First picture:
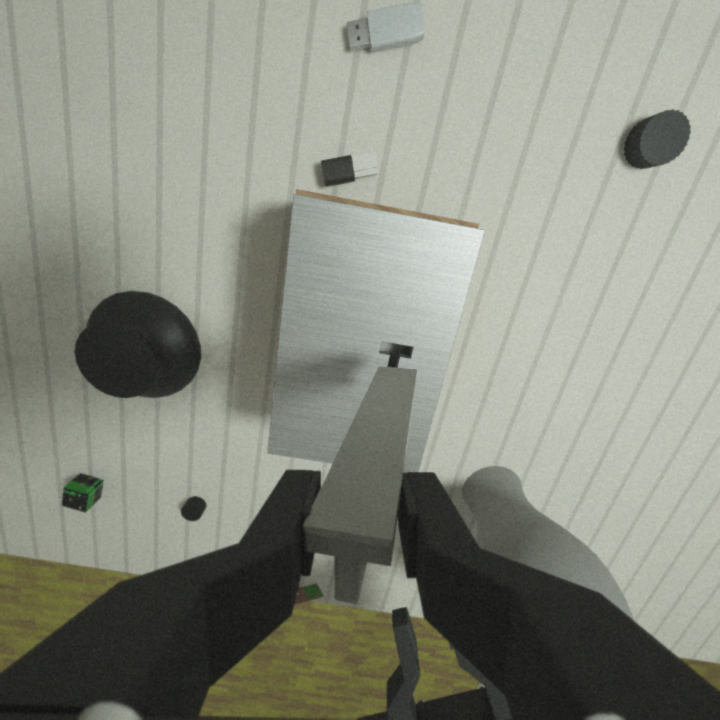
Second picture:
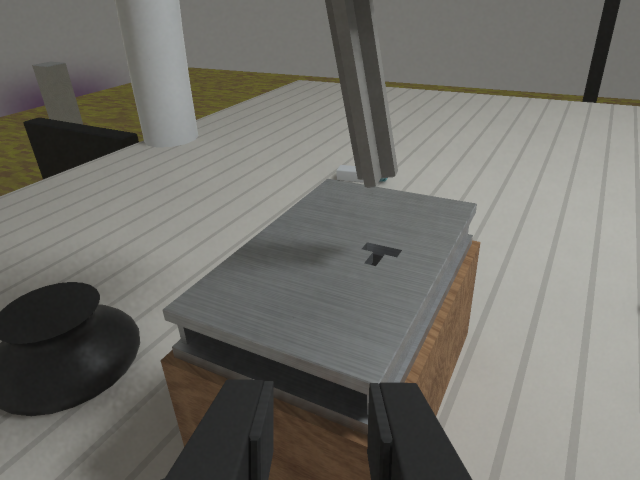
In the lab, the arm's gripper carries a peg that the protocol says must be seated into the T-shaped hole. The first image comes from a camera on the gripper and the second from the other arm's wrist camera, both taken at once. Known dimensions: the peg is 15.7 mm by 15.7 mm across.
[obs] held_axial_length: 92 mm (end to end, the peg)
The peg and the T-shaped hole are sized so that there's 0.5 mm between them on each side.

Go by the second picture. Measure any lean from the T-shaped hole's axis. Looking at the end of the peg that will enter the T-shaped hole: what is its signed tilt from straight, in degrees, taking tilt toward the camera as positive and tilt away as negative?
4°
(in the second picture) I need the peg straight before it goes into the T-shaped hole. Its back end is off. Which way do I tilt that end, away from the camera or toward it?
Toward the camera.
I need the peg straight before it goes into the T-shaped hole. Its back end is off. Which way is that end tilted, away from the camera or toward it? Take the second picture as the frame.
Away from the camera.
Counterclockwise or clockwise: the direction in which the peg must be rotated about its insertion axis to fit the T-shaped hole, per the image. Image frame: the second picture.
clockwise
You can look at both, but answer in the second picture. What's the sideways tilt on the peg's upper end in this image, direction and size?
Left, 10°
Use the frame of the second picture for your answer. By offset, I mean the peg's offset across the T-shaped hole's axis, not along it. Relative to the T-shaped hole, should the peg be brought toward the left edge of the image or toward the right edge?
It should be brought toward the right edge.
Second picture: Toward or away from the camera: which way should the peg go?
Toward the camera
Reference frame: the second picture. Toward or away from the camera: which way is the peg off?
Away from the camera
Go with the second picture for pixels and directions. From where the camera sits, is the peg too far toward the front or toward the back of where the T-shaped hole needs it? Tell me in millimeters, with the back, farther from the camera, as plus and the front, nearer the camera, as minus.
+1.0 mm
